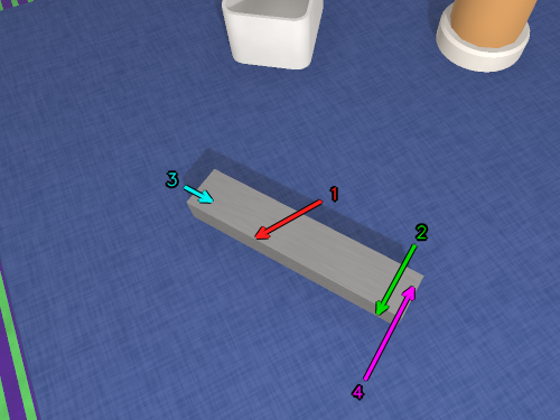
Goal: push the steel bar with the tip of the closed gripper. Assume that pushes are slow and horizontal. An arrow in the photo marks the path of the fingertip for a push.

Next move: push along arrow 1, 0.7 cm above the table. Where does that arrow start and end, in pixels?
From [320, 201] to [257, 236]

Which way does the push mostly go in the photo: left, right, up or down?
left

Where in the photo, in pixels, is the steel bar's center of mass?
[301, 244]

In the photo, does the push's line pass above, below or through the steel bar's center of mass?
Above it

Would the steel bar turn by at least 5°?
Yes
